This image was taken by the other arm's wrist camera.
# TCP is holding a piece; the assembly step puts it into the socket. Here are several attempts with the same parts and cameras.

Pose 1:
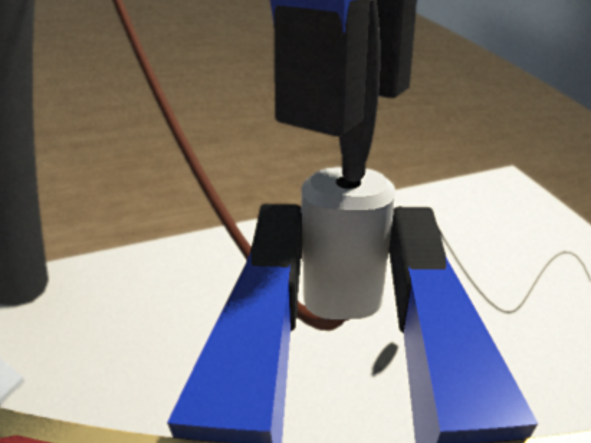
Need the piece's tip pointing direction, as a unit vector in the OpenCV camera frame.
[-0.01, 0.79, 0.61]

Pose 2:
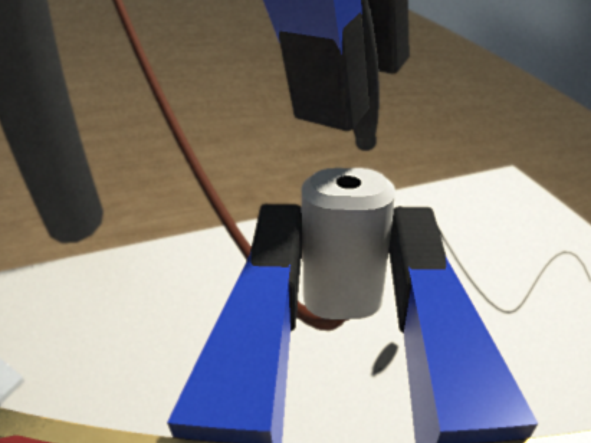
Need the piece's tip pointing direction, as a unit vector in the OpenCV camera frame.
[0.11, 0.68, 0.72]

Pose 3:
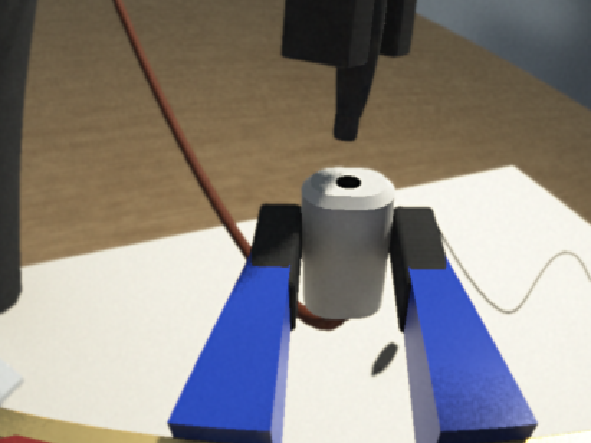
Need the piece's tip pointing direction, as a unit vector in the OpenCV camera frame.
[-0.14, 0.90, 0.41]

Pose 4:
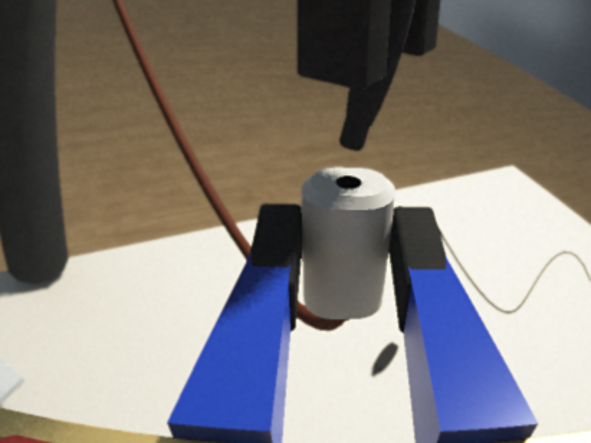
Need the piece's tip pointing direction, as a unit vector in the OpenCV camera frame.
[-0.26, 0.89, 0.38]

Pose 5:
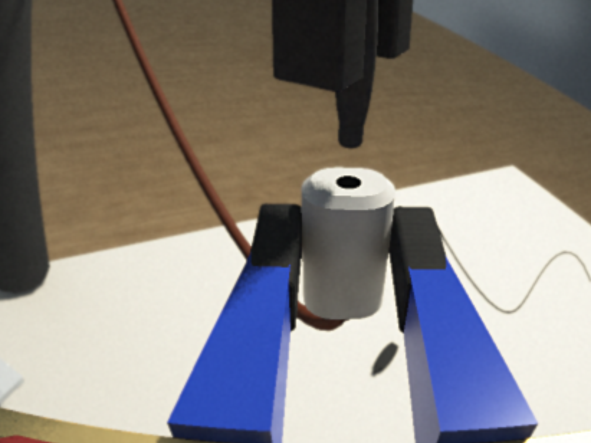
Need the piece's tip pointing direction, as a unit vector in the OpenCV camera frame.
[-0.02, 0.84, 0.55]

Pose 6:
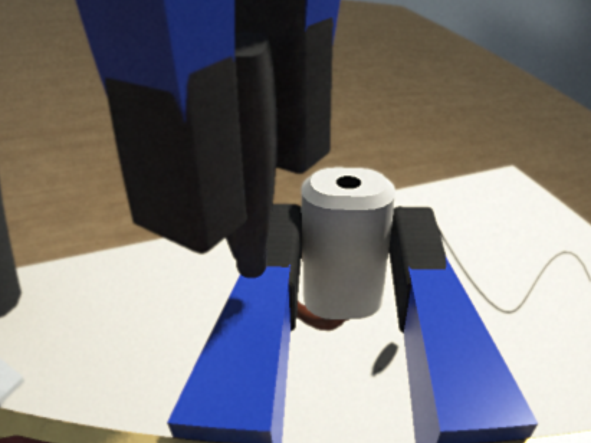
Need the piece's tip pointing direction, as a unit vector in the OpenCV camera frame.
[-0.08, 0.79, 0.61]

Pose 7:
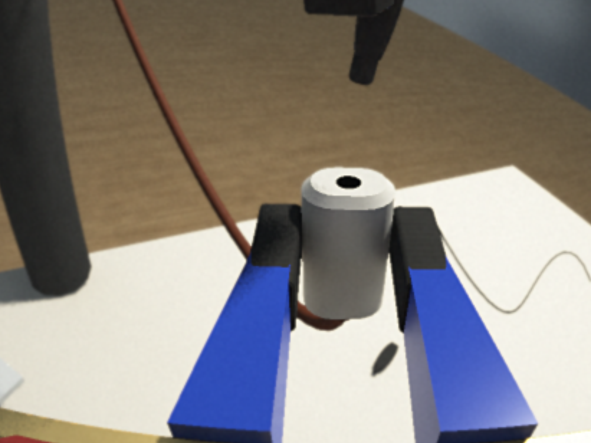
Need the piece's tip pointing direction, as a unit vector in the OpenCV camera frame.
[-0.22, 0.85, 0.49]
